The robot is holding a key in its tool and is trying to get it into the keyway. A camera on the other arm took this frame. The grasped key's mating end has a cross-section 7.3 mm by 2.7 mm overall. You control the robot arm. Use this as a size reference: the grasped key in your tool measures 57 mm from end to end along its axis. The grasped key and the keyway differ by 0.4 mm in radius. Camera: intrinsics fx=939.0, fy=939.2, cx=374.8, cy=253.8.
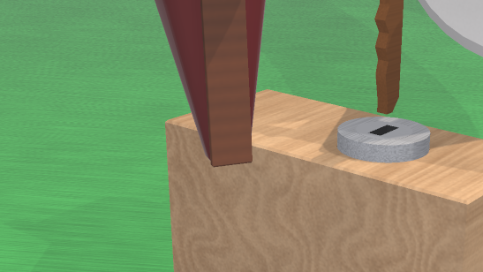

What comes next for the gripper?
It's lined up and straight, so push it straight in.
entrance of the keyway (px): (383, 130)
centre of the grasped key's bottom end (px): (384, 112)
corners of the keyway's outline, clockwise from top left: (367, 132), (387, 124), (399, 127), (380, 135)
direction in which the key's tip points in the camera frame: [-0.04, 0.90, 0.42]
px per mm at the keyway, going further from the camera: 1.3
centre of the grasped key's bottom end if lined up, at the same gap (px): (384, 112)
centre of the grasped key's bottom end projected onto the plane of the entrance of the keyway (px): (383, 130)
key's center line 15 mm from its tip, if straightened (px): (387, 47)
